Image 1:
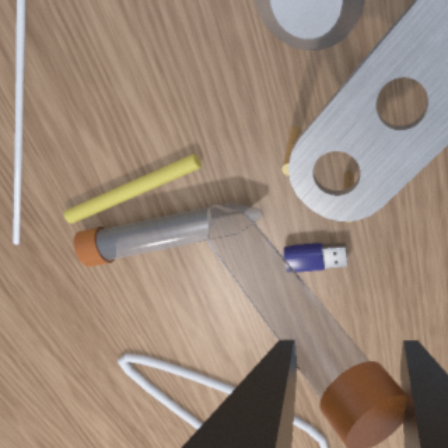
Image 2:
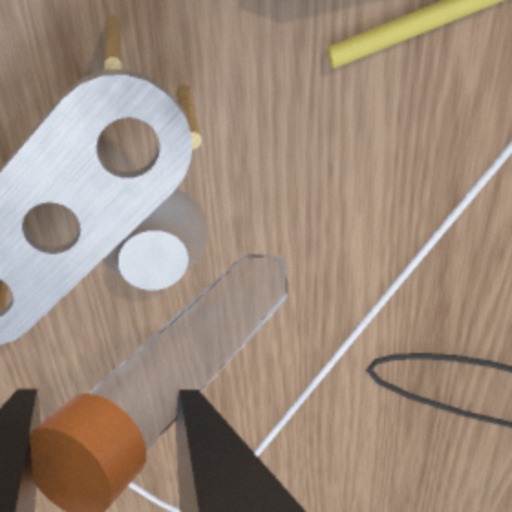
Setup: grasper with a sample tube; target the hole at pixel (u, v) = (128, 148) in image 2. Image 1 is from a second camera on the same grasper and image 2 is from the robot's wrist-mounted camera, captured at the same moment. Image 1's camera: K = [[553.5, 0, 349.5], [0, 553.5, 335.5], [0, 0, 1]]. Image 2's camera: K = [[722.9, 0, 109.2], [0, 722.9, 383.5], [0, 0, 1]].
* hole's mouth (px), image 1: x=336, y=174
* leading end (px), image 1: x=213, y=210
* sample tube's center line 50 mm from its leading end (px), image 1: x=288, y=307
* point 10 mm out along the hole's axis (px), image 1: x=336, y=186
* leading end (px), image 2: x=279, y=262
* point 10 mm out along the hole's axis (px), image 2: x=128, y=164
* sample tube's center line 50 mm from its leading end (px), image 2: x=187, y=353
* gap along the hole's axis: 44.1 mm
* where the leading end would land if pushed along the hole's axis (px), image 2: x=254, y=179
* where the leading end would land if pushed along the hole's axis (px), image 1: x=235, y=150
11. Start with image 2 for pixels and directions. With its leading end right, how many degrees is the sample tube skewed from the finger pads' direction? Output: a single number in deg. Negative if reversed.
32.7
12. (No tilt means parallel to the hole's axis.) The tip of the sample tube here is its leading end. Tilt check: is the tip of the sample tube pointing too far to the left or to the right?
right
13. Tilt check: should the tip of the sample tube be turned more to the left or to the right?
left
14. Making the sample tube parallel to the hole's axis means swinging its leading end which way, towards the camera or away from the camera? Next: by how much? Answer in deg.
towards, 15.1 degrees
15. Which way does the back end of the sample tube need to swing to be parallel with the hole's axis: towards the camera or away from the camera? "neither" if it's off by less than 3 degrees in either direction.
away
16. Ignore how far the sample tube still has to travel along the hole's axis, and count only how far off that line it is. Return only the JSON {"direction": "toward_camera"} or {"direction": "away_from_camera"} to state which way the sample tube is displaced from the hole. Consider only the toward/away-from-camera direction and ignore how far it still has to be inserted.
{"direction": "away_from_camera"}
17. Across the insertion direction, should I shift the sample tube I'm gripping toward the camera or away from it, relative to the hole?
I should shift it toward the camera.
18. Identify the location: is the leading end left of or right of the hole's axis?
right
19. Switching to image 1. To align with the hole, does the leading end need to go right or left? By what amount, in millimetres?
right, 39.1 mm
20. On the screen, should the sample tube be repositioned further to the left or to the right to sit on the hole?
It should be repositioned further to the right.
